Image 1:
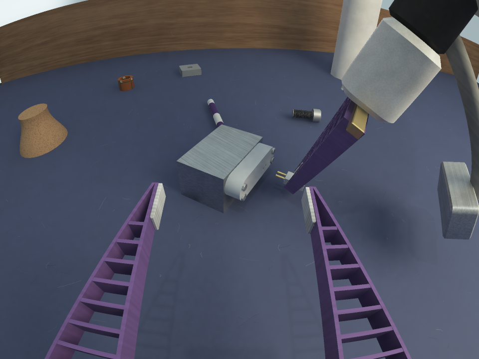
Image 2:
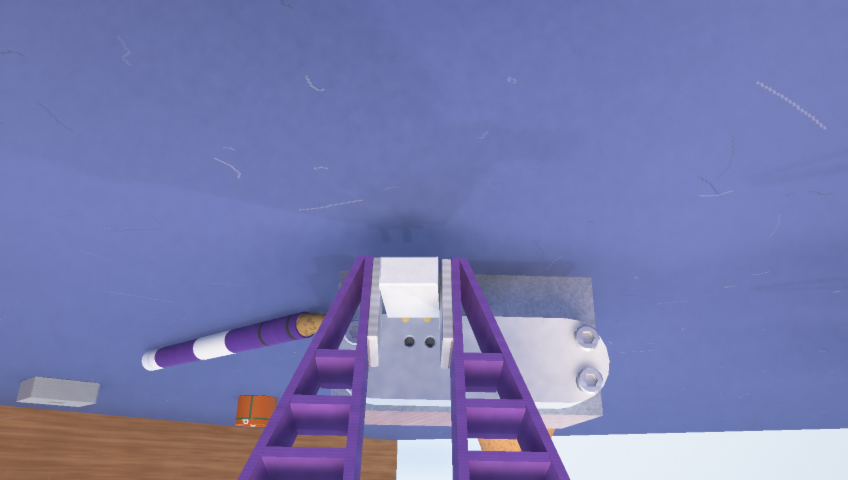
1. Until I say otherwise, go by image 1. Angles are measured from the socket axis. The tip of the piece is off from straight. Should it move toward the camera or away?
away
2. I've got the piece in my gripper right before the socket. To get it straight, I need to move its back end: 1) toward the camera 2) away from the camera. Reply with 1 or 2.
1
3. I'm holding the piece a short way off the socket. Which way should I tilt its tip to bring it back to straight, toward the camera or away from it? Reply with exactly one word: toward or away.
away
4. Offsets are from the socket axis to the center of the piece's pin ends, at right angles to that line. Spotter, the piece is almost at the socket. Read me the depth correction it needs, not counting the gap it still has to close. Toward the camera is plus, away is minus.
+2.7 mm
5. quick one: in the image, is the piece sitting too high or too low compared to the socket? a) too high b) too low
b
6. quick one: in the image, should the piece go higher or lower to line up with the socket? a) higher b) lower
a
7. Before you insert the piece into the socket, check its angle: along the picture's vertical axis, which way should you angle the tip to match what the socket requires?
Down
